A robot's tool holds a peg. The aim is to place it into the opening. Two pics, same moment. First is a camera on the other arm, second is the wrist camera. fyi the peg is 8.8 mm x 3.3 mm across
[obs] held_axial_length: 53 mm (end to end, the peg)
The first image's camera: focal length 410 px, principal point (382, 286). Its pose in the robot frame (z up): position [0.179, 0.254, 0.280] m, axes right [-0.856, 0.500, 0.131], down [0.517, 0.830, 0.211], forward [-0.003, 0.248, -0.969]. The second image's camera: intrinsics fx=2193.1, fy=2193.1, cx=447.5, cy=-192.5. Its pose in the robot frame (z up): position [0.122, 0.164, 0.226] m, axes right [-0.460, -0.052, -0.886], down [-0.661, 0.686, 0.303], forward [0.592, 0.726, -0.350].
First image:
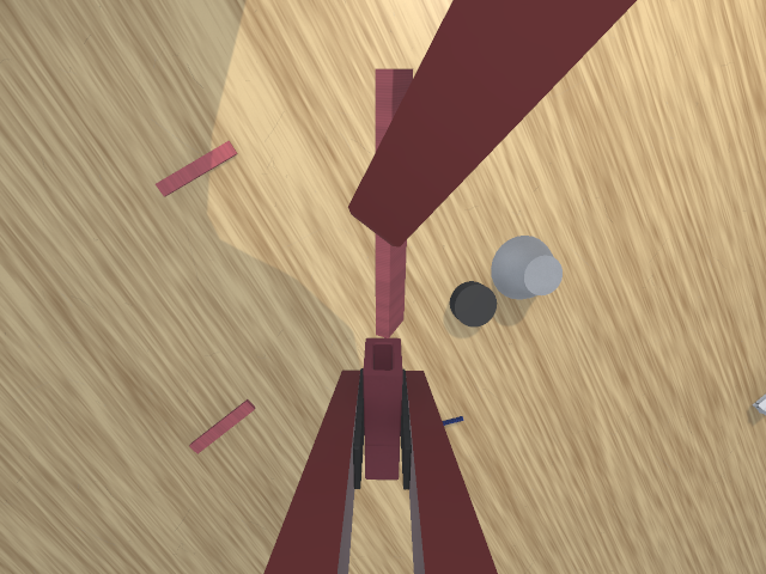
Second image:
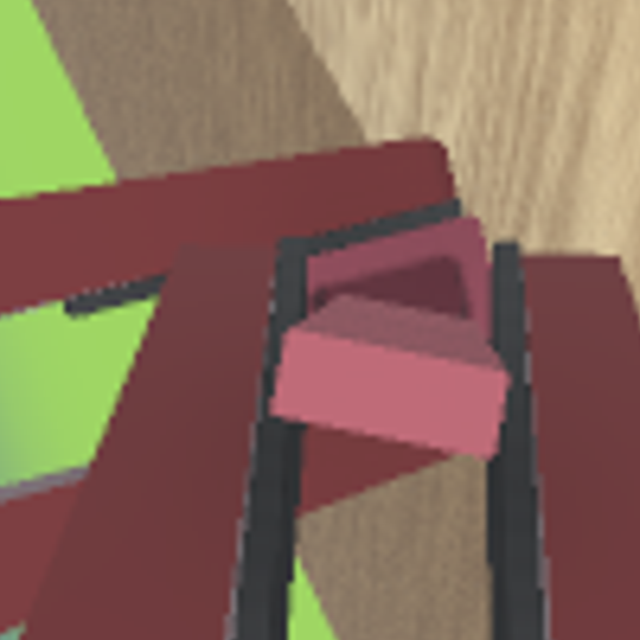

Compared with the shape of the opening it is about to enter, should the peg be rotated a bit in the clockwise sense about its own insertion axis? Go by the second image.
No

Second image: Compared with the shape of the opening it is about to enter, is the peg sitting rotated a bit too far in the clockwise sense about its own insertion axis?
Yes

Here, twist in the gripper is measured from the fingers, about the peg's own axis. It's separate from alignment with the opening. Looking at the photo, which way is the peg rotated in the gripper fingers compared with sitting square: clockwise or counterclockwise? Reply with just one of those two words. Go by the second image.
clockwise

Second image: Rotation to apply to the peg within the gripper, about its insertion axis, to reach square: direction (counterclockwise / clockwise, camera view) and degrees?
counterclockwise, 9.8°

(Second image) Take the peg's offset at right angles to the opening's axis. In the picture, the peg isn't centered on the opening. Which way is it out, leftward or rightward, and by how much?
Rightward, 1.0 mm

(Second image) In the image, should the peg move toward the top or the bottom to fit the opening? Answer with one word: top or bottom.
top

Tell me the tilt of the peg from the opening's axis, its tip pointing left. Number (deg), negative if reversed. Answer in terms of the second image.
0.0
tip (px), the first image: (390, 326)
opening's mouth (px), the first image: (383, 355)
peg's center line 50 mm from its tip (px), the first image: (394, 86)
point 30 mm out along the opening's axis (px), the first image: (384, 238)
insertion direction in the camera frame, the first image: [-0.01, 0.88, 0.48]
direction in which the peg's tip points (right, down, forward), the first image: [-0.01, 0.88, 0.48]
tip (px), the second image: (403, 334)
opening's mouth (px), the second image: (389, 307)
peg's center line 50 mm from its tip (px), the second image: (391, 388)
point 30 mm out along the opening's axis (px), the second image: (379, 325)
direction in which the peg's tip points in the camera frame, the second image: [-0.01, 0.19, 0.98]
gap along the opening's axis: 7.8 mm
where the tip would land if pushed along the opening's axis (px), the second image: (405, 328)
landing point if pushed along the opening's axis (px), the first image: (389, 353)
